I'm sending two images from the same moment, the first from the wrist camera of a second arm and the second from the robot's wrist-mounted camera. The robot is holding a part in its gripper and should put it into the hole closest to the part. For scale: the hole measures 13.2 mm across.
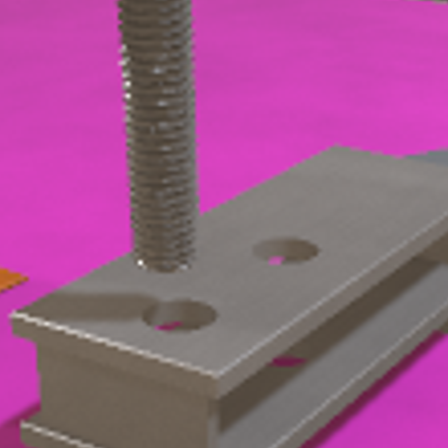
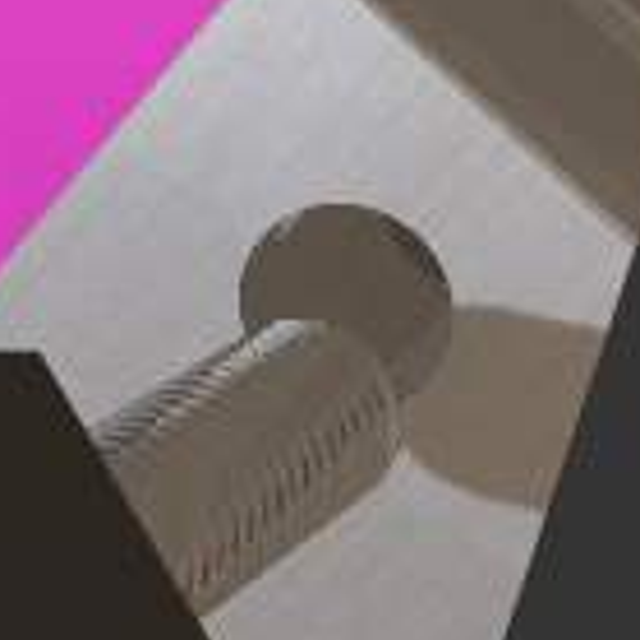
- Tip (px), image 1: (167,257)
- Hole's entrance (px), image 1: (179,315)
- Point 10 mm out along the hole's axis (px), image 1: (178,262)
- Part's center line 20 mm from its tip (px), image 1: (161,150)
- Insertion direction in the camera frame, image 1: [-0.01, 0.90, 0.43]
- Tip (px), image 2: (303,415)
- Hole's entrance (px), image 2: (343,308)
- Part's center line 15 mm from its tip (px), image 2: (198,485)
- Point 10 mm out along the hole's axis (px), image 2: (274,365)
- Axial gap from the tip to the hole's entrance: 9.9 mm
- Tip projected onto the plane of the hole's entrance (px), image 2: (370,357)
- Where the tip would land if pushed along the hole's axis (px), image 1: (168,308)

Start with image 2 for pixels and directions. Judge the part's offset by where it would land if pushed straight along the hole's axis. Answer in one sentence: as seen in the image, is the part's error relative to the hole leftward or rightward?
Its error is rightward.

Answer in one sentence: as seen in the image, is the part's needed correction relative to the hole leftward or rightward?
Its needed correction is leftward.

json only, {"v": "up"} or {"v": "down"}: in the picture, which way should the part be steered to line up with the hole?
{"v": "up"}

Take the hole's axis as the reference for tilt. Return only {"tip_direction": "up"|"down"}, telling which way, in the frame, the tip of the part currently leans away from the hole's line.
{"tip_direction": "down"}

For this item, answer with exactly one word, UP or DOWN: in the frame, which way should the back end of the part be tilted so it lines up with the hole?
DOWN

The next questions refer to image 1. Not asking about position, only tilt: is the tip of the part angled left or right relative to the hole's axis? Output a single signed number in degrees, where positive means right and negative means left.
+1

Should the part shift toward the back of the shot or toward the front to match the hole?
Toward the front

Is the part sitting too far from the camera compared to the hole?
Yes
